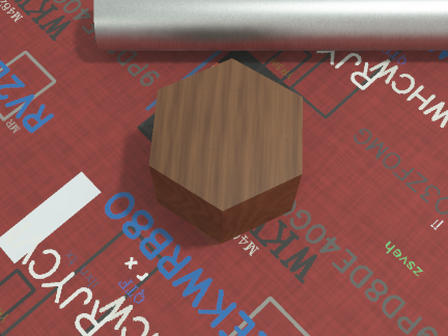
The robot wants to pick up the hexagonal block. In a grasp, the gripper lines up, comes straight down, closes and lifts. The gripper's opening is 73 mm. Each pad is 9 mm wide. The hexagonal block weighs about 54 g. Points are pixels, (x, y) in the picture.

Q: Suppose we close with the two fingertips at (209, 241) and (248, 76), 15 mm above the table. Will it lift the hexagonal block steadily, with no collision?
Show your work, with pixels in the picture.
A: Way in: clear.
The fingers overlap it by 21 mm from their tips.
Width at the pads: 60 mm
Once gripped, the pads press on it about 10° from head-on.
Weight: about 54 g
Center of mass: (226, 152), 1 mm horizontally from the middle of where it's gripped
The pads can hold that.
Answer: Yes
